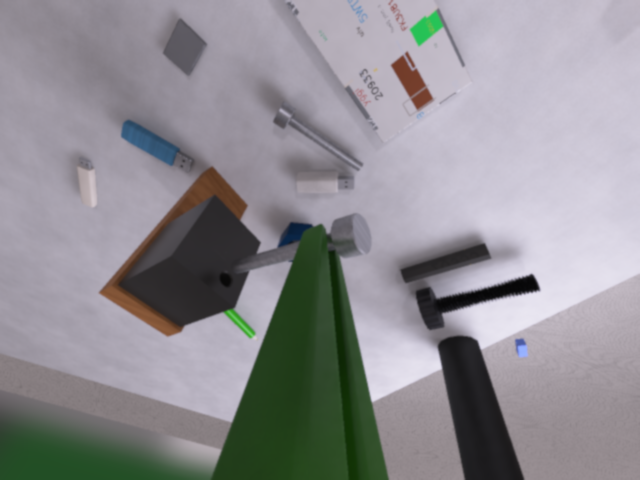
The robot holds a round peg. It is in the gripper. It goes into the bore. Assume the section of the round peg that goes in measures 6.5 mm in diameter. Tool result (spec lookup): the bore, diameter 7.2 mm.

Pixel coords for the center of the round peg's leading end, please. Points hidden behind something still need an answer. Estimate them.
(237, 266)
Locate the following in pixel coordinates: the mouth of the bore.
(226, 279)
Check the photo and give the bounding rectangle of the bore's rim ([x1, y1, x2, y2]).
[220, 271, 232, 286]
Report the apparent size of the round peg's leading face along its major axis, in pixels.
14 px
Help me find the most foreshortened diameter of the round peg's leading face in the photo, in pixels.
11 px
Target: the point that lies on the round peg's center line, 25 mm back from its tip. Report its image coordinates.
(276, 256)
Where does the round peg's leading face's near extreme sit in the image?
(231, 268)
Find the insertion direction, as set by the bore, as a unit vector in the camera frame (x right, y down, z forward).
[-0.83, 0.35, 0.44]
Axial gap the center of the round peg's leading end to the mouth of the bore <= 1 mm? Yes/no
no
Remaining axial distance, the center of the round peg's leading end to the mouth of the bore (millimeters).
9 mm
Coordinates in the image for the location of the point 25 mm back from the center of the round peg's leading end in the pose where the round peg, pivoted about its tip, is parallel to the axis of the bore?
(278, 248)
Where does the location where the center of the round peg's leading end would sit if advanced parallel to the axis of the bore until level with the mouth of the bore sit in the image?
(224, 272)
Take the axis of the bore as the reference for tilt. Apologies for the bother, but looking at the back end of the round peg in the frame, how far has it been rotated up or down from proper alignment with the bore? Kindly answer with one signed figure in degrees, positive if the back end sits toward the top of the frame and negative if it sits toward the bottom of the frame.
-6.3°
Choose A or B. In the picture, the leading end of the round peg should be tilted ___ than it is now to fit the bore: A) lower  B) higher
A
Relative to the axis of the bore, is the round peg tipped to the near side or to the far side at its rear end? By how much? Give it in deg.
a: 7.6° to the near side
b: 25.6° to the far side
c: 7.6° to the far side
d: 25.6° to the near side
a
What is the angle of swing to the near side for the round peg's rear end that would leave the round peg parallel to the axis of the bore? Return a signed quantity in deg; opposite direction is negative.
-7.6
